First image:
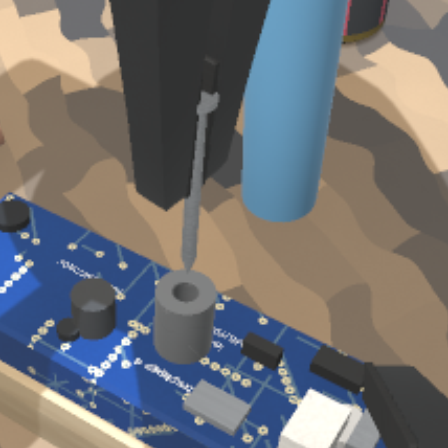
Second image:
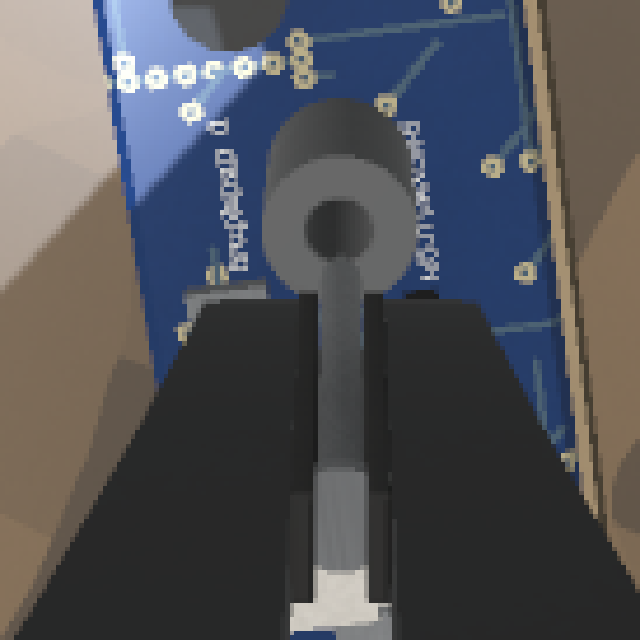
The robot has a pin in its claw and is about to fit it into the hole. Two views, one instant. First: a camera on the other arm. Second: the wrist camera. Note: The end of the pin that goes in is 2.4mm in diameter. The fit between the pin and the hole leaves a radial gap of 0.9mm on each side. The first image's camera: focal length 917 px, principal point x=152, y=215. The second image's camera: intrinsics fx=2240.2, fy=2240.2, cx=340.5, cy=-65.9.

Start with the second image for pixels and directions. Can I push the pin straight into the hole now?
Yes. It's lined up and straight, so guide it straight in.
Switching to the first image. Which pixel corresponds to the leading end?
x=187, y=272
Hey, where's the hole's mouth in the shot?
x=185, y=291
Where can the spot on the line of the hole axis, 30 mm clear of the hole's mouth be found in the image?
x=195, y=149
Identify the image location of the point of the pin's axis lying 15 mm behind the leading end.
x=192, y=203
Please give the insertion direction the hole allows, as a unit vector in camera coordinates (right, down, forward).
[-0.02, 0.73, 0.68]
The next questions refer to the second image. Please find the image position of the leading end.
x=341, y=257
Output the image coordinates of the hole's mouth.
x=339, y=231
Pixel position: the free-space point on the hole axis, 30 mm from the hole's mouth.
x=339, y=434
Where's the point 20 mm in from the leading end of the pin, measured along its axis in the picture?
x=341, y=390
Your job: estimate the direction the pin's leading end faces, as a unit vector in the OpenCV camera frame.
[0.00, -0.22, 0.98]
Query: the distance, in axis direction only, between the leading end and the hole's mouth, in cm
0.5
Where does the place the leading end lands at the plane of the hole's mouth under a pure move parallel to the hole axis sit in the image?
x=341, y=232
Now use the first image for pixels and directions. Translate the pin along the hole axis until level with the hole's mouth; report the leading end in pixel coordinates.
x=186, y=291
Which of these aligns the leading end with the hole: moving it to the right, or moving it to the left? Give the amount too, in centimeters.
0.0 cm
